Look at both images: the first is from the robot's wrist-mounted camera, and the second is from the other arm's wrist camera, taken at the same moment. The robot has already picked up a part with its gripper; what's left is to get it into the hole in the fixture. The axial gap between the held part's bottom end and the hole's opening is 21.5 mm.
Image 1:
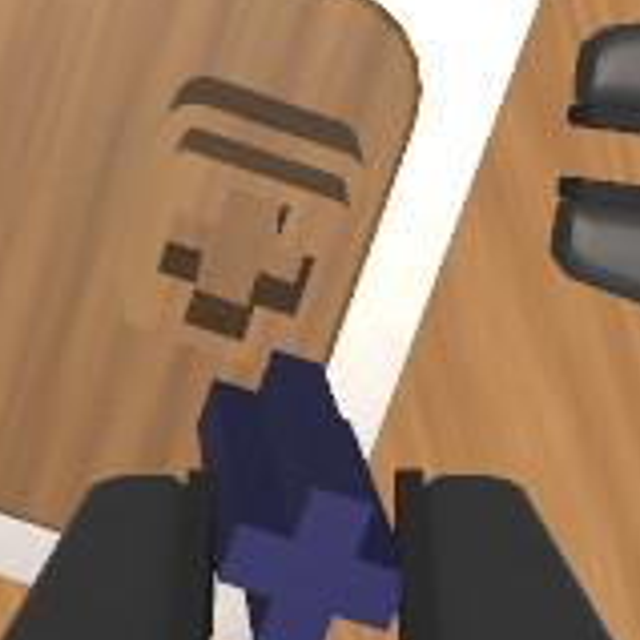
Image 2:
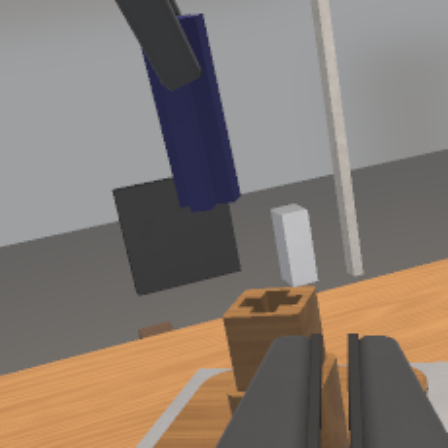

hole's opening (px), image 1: (236, 264)
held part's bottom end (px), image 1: (273, 423)
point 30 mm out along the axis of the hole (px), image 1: (225, 349)
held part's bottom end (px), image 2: (210, 201)
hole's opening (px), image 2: (270, 301)
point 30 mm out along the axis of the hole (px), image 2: (243, 144)
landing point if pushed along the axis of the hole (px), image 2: (232, 313)
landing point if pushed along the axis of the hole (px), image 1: (275, 354)
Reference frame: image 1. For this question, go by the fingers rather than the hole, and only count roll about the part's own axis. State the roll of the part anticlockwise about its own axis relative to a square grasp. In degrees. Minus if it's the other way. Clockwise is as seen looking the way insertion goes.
-19
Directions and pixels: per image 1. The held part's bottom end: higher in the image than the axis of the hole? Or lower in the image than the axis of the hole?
lower
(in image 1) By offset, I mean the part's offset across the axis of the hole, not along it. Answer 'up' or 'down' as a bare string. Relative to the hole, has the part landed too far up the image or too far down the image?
down
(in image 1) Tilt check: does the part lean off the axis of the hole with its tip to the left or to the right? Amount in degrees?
5° left
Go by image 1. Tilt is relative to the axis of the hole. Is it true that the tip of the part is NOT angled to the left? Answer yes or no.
no
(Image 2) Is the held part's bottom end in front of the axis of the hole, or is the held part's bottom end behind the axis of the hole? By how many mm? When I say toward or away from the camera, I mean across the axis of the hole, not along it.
2.9 mm in front
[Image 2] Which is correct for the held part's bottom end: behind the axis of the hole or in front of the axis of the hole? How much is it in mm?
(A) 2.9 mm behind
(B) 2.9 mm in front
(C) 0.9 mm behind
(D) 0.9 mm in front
B
